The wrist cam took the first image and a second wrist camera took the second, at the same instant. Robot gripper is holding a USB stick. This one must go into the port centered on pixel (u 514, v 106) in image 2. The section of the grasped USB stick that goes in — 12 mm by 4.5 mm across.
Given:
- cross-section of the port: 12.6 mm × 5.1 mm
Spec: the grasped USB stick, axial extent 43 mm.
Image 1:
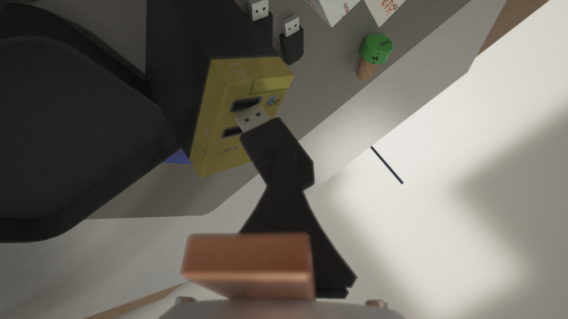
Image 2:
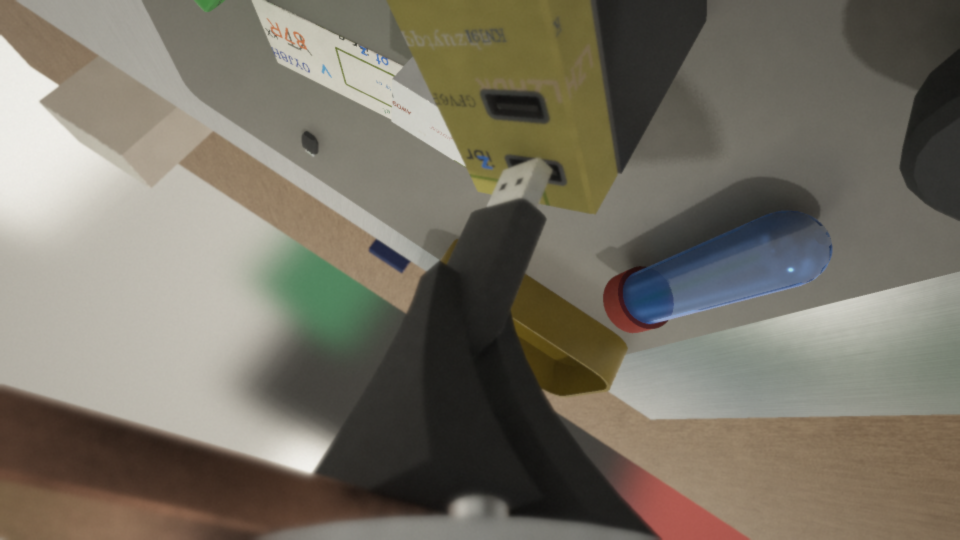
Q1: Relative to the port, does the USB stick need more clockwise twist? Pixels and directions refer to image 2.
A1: Yes.

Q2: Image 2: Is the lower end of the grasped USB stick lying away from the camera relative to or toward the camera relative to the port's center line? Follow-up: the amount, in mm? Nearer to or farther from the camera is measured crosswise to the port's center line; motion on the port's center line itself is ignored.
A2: Away, 11.1 mm

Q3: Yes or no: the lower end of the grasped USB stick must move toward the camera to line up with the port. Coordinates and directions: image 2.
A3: Yes

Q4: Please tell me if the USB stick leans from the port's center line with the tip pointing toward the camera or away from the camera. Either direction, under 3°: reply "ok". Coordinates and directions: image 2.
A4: ok

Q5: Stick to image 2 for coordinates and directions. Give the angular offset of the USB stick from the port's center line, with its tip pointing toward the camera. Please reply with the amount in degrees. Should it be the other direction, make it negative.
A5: 1

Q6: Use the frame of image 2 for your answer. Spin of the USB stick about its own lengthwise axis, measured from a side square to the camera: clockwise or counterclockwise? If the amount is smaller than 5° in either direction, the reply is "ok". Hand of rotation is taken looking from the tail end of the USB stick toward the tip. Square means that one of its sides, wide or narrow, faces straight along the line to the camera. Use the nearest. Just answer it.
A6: Clockwise

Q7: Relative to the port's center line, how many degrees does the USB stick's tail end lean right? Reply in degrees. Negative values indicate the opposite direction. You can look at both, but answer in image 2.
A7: 9

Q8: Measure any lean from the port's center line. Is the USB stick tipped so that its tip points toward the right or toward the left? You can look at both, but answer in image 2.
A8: Its tip points toward the left.

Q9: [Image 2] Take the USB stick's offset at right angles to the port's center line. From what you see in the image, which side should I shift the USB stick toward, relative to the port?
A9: The left
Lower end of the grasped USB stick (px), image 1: (247, 112)
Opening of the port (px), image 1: (236, 130)
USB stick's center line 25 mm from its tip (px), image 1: (275, 153)
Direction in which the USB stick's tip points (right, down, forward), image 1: [-0.50, -0.72, 0.48]
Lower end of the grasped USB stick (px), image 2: (527, 169)
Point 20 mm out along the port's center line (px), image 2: (461, 177)
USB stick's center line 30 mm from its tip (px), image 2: (474, 289)
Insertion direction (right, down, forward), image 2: [0.50, -0.78, 0.38]
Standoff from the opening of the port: 2.4 mm
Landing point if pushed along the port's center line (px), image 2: (532, 162)
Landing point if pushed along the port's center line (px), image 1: (244, 108)
